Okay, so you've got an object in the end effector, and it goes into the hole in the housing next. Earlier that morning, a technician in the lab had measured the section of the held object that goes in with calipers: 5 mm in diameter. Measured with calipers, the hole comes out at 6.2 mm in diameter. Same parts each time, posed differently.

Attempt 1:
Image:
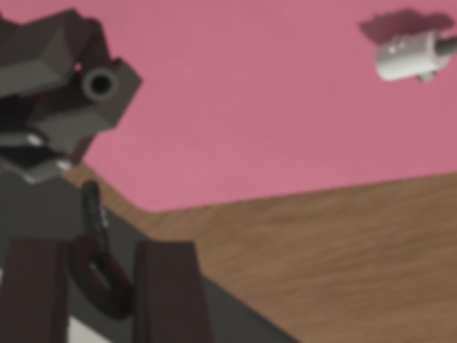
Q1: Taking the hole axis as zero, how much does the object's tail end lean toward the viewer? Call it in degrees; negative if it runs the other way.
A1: +5
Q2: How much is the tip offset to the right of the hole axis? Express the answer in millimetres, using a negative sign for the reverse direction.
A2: -7.9
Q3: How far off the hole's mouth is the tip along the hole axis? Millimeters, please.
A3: 50.0 mm

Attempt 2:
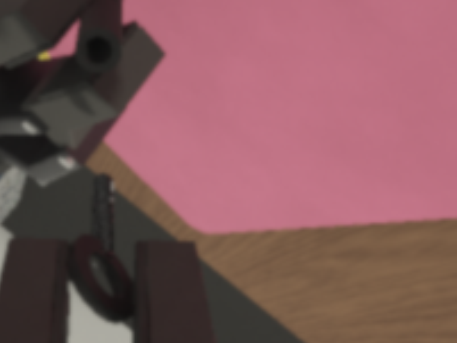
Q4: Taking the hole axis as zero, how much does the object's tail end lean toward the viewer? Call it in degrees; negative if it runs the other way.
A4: 0
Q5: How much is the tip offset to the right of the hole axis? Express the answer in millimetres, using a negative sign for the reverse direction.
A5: +3.4
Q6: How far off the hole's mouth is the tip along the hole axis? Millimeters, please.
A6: 2.9 mm

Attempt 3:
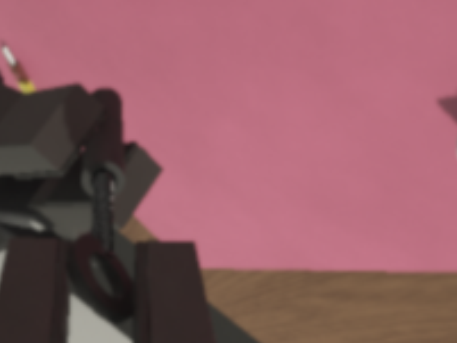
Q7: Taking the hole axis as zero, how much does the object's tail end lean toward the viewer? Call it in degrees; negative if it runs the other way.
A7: 0
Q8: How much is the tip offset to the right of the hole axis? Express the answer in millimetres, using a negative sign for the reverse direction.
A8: 0.0
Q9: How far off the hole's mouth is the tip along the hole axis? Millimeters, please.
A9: 0.1 mm

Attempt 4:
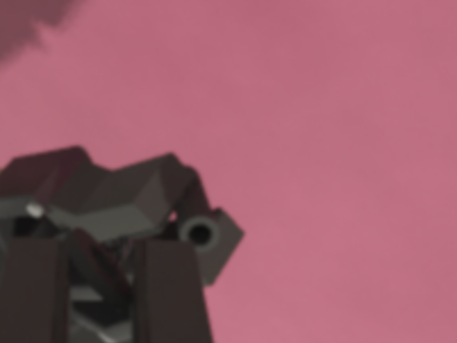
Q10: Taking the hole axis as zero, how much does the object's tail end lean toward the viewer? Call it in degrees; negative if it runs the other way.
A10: +19
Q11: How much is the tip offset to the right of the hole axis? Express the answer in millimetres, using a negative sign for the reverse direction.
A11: -19.8
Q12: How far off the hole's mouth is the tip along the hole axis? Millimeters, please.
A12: 9.6 mm

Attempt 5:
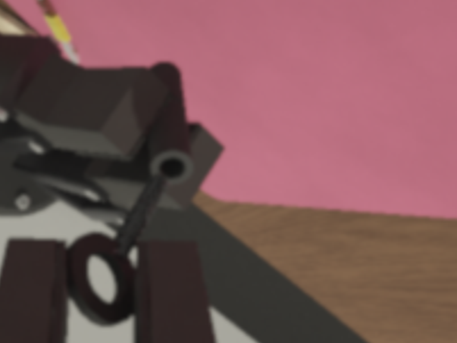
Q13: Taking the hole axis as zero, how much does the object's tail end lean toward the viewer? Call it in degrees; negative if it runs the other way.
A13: +8
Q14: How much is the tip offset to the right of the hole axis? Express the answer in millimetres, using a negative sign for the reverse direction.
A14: -3.3
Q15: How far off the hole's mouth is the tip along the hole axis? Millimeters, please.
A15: 6.1 mm

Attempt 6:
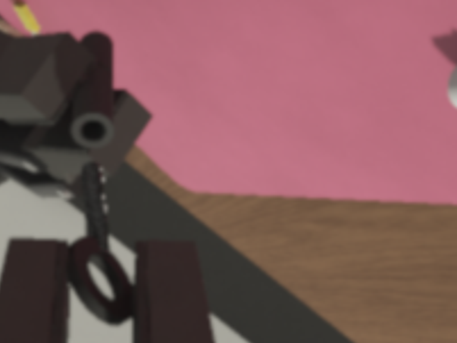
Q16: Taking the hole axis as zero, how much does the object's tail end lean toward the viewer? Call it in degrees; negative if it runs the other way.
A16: +1
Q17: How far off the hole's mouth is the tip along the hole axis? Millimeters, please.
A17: 11.6 mm

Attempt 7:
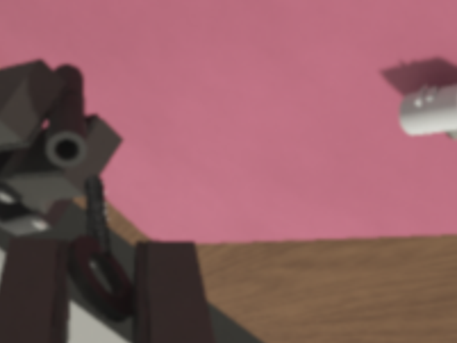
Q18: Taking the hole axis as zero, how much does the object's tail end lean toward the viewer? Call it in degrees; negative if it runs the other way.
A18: +2
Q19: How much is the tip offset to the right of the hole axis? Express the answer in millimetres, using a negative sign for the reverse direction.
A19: +6.6
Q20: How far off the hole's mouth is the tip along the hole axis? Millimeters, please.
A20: 15.1 mm

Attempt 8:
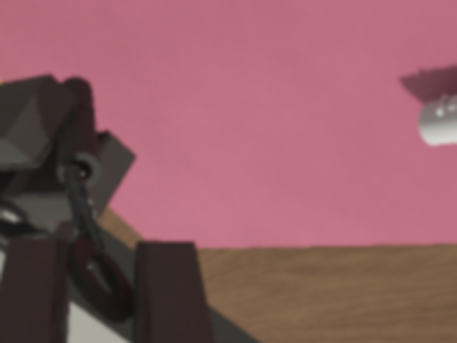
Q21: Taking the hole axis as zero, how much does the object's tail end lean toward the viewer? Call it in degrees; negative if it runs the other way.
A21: -3
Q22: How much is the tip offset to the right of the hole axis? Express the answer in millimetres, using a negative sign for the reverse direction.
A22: -1.8
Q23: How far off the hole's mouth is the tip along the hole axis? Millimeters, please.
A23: 2.6 mm
